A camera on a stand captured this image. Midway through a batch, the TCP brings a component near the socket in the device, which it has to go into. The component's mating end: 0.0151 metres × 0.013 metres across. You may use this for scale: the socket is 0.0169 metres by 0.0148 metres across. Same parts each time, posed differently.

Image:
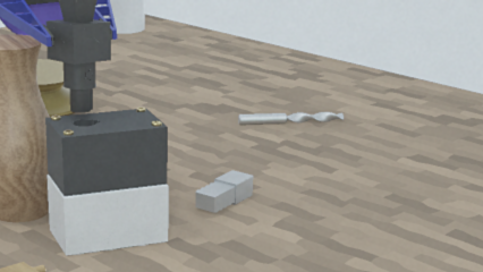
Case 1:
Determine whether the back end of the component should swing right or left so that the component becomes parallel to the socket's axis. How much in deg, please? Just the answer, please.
0°
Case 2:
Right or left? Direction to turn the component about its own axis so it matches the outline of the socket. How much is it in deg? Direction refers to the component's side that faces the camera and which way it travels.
Left, 21°
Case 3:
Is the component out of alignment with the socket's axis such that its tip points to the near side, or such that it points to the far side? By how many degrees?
Near side, 6°
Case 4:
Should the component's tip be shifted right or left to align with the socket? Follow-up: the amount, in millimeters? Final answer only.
Right, 2.1 mm
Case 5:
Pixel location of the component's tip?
[80, 110]
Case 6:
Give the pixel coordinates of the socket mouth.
[84, 122]
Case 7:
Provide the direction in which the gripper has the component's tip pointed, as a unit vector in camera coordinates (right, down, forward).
[-0.01, 0.94, 0.35]

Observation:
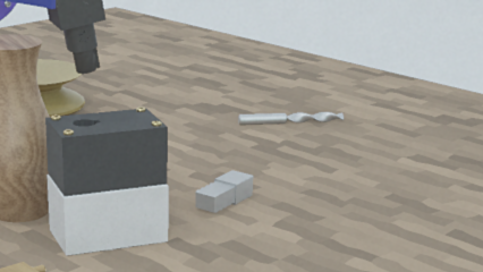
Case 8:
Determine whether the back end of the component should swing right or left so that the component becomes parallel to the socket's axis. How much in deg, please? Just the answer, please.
Right, 9°
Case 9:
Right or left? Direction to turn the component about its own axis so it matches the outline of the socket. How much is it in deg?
Left, 1°
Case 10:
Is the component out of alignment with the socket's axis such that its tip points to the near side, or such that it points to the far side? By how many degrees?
Far side, 3°
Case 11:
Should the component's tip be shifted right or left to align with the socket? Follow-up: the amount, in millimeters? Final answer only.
Left, 2.4 mm
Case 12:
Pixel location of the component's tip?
[86, 70]
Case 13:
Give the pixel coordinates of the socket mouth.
[84, 122]
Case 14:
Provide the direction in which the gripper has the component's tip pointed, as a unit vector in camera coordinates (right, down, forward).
[0.13, 0.85, 0.51]

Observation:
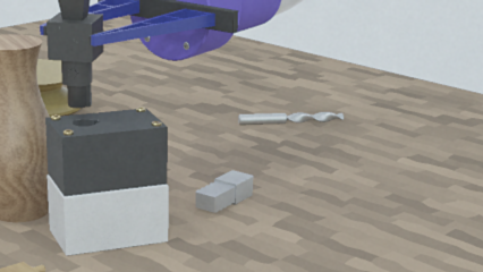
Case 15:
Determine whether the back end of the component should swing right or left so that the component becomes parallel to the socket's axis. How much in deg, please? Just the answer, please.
0°
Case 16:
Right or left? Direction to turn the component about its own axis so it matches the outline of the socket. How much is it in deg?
Right, 30°
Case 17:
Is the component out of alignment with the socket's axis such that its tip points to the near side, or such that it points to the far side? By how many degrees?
0°
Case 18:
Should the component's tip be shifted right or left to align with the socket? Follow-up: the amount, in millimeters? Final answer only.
Right, 3.6 mm
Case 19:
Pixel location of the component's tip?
[78, 105]
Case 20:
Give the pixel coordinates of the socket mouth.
[84, 122]
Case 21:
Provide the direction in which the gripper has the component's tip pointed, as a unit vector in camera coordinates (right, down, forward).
[-0.01, 0.89, 0.45]

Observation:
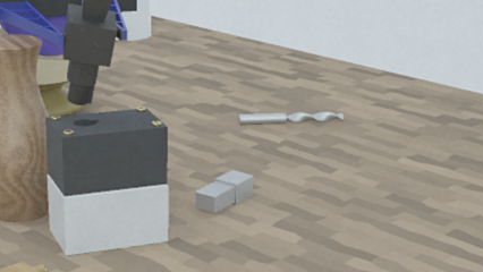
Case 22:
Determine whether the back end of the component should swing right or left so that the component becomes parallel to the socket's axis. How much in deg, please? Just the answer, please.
Left, 11°
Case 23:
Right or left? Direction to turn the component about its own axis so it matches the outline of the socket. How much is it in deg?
Right, 13°
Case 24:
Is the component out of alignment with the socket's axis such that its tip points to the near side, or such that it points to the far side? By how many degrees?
Far side, 10°
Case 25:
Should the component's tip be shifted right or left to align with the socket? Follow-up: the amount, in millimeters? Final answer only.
Right, 3.8 mm
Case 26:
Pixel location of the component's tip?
[77, 100]
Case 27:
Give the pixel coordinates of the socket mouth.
[84, 122]
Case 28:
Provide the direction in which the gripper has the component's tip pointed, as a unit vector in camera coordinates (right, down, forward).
[-0.22, 0.79, 0.57]

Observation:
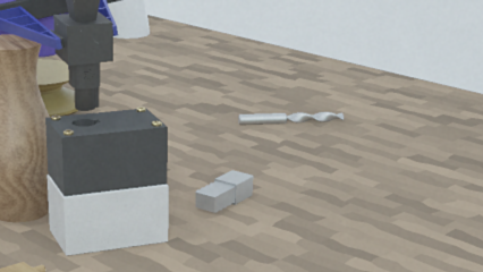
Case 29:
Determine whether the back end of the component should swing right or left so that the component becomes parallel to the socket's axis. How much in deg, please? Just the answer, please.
0°
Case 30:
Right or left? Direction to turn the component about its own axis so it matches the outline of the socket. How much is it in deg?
Left, 2°
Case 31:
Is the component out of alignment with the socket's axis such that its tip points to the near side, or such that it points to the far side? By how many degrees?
Far side, 2°
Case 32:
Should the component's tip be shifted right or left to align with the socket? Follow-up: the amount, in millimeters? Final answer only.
Left, 0.9 mm
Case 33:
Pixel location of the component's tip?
[85, 107]
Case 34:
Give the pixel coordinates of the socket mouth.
[84, 122]
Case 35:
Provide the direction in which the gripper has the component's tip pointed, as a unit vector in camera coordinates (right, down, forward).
[-0.02, 0.88, 0.47]

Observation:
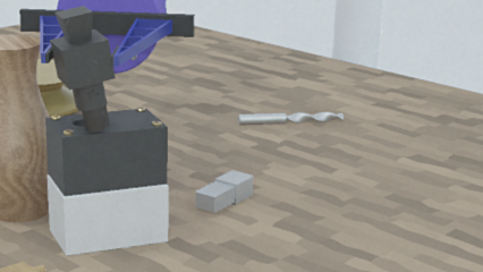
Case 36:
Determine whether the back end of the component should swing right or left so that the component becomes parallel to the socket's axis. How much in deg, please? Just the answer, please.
Right, 9°
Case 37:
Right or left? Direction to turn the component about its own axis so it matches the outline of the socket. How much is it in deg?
0°
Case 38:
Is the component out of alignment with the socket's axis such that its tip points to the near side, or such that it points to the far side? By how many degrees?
Far side, 2°
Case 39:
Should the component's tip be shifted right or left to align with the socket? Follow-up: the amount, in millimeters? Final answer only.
Left, 7.0 mm
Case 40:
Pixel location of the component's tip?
[95, 128]
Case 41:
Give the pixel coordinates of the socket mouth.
[84, 122]
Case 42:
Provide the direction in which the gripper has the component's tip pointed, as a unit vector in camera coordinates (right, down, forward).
[0.14, 0.86, 0.49]

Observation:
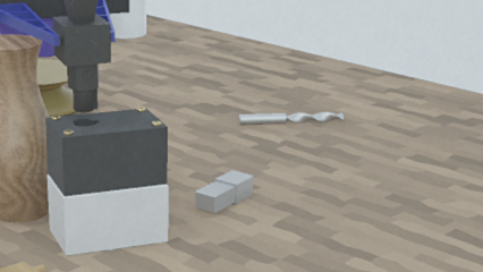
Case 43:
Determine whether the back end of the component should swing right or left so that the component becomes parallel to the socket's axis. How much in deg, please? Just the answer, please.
0°
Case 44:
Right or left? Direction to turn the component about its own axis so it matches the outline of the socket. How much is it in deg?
0°
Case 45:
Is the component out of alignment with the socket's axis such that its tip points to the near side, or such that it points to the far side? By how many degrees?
0°
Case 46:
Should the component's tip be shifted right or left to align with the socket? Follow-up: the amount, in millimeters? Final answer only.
0.0 mm
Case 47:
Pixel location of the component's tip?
[83, 109]
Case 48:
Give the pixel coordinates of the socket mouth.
[84, 122]
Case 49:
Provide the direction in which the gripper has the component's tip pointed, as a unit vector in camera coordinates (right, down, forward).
[-0.01, 0.89, 0.45]

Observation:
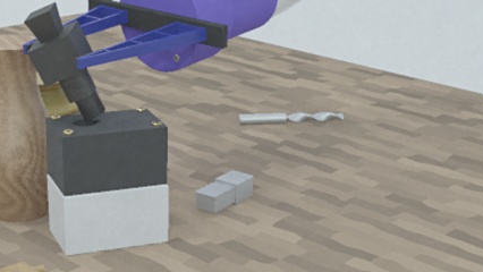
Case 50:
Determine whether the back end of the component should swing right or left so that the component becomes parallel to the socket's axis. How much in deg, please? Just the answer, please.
Right, 25°
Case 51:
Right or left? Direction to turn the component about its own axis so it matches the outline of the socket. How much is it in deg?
Right, 27°
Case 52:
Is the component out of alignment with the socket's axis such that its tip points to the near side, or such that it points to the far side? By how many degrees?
0°
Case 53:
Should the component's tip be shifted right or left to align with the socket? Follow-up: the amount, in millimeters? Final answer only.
Left, 5.9 mm
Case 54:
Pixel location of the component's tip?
[93, 115]
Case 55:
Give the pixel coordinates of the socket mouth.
[84, 122]
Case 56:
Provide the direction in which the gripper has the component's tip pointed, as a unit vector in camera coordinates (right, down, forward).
[0.41, 0.80, 0.44]
